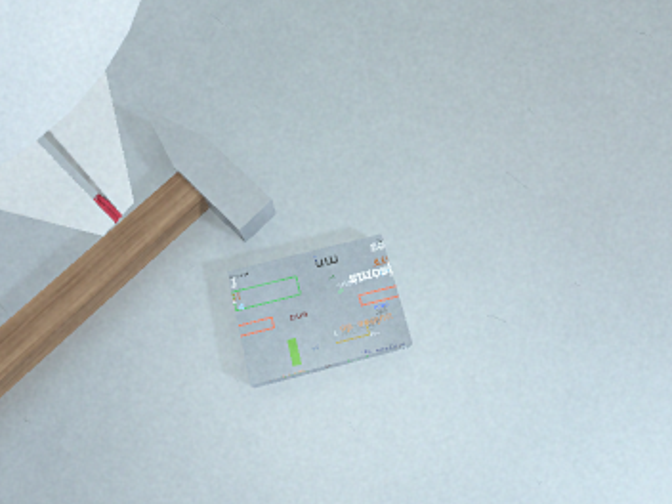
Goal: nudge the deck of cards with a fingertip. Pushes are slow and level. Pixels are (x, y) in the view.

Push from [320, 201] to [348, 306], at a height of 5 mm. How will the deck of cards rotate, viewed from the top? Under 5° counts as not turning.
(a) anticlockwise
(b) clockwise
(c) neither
b
